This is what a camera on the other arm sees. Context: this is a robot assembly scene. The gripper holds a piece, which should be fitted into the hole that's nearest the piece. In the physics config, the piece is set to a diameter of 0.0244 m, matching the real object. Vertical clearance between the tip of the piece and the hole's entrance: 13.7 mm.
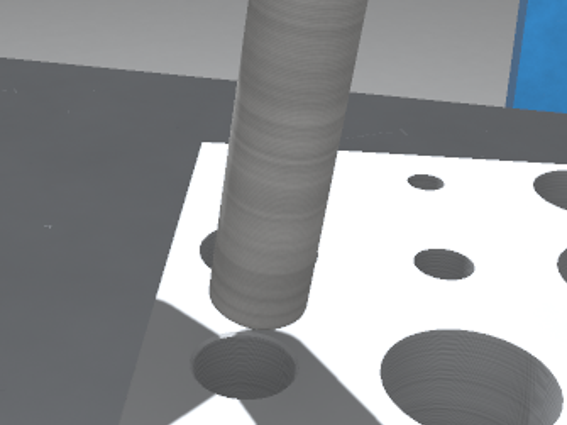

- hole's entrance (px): (244, 363)
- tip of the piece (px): (257, 301)
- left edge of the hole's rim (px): (192, 361)
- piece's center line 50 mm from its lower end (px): (286, 128)
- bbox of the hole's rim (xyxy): [192, 333, 295, 397]
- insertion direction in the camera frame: [-0.03, 0.94, 0.35]
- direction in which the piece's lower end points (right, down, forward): [-0.12, 0.88, 0.47]
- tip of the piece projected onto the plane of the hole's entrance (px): (255, 347)
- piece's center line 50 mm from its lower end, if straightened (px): (265, 113)
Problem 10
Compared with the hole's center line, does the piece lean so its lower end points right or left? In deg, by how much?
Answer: left, 6°
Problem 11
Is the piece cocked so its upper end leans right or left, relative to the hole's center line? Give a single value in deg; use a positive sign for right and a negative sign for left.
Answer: 6
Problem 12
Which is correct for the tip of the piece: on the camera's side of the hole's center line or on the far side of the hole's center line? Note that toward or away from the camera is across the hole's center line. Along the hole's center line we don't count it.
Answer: far side
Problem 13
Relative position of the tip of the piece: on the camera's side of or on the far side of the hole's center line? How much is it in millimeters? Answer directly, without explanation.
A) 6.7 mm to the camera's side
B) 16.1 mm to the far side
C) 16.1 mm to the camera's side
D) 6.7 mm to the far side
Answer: D
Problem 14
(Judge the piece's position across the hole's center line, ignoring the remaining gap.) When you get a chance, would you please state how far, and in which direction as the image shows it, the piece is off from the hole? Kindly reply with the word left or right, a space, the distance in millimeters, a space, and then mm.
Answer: right 2.5 mm
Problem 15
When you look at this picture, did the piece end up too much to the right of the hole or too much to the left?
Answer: right
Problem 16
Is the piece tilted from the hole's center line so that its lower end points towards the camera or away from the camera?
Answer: away
